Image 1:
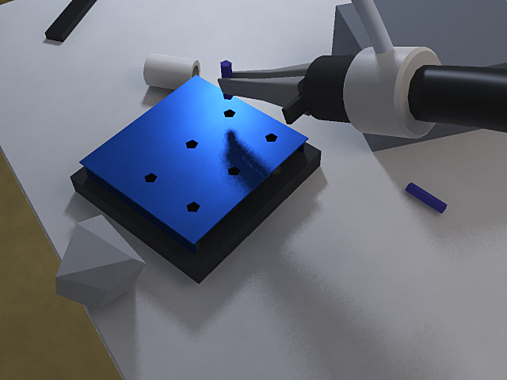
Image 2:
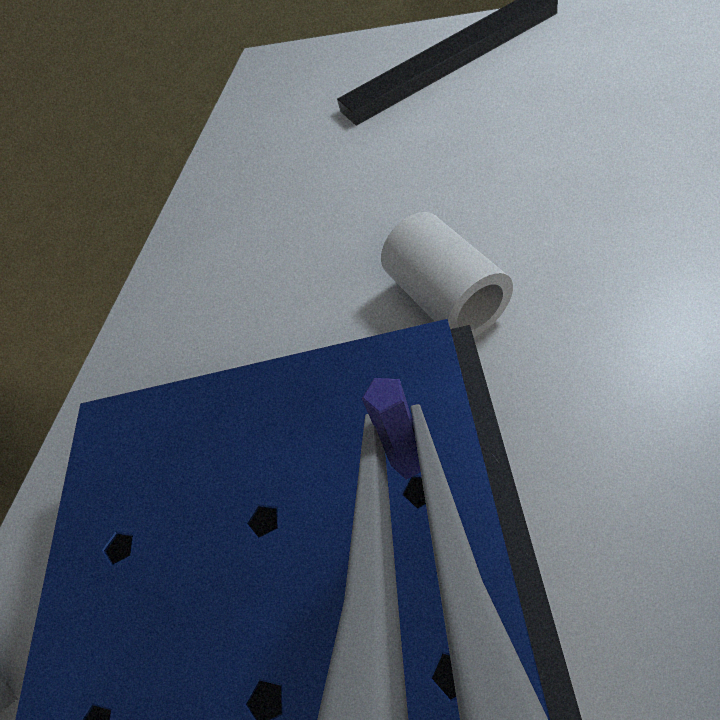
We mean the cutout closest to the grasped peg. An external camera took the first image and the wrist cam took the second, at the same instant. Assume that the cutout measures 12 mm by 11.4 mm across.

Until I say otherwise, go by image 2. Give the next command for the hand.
It's lined up and straight, so slide it straight in.

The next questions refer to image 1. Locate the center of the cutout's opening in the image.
(229, 113)

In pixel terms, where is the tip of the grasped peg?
(228, 96)

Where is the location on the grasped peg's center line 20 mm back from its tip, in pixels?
(227, 81)

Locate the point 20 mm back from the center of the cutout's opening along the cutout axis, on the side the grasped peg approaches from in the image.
(228, 99)

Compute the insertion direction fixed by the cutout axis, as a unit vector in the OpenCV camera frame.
[0.02, 0.64, 0.77]

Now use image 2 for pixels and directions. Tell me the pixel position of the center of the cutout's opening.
(419, 490)

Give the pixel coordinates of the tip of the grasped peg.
(409, 463)

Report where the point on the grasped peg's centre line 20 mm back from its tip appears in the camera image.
(398, 434)

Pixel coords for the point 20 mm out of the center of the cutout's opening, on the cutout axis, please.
(410, 467)

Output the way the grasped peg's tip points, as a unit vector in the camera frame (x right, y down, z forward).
[0.23, 0.55, 0.80]

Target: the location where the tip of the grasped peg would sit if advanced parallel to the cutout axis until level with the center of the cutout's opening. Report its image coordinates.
(419, 490)

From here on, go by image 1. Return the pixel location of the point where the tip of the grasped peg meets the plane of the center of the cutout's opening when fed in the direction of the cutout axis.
(229, 113)
